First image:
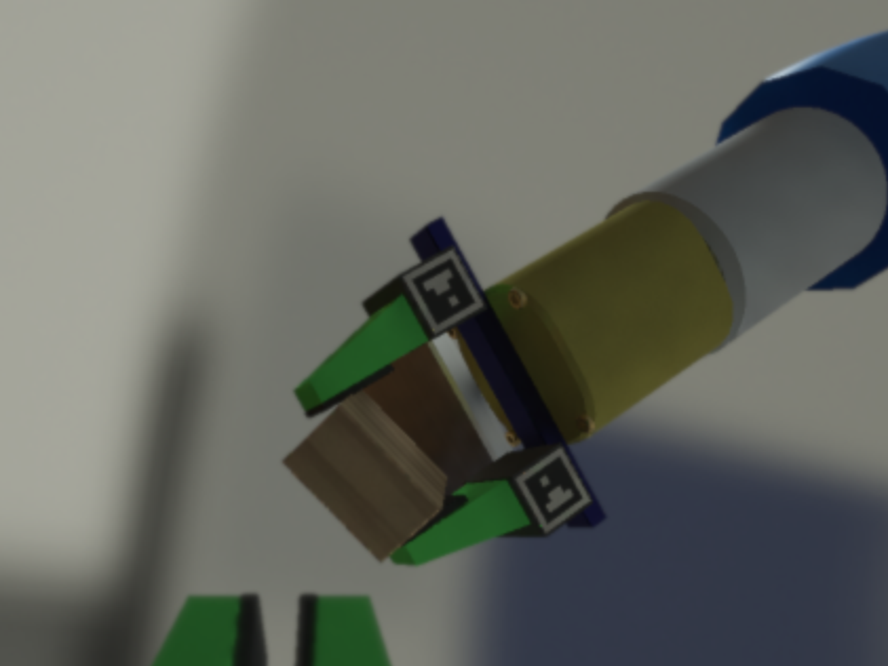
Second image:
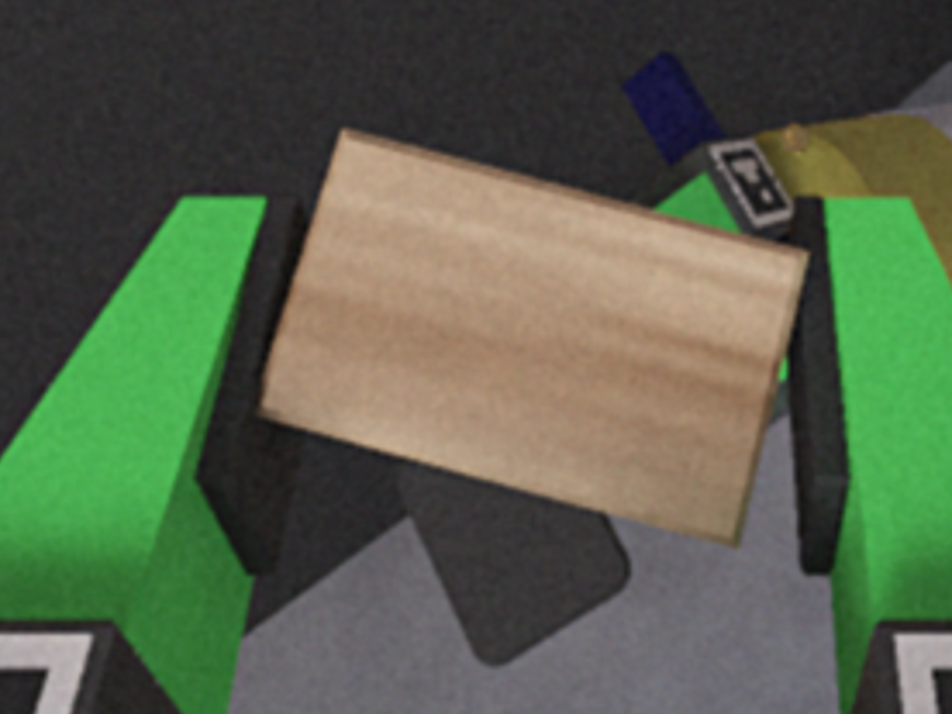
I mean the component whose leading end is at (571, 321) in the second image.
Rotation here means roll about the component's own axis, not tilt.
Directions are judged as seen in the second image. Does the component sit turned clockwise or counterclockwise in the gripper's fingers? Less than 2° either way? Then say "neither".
clockwise
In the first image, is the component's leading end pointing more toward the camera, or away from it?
toward
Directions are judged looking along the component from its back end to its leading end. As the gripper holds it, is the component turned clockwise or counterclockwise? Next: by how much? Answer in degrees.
14.7° clockwise
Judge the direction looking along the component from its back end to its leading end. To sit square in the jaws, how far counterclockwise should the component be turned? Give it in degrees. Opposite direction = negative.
14.7
